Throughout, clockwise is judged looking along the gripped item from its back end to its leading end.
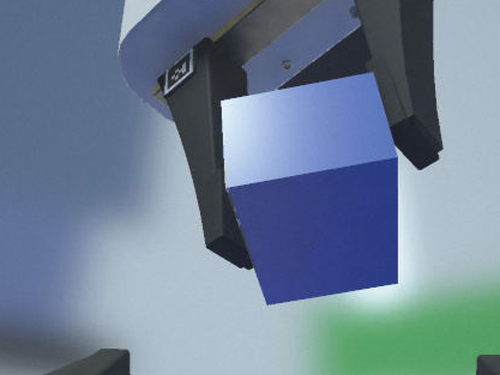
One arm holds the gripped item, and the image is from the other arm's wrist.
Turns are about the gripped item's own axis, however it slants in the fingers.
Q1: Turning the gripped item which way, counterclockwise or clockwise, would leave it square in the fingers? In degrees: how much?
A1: clockwise, 30.7 deg
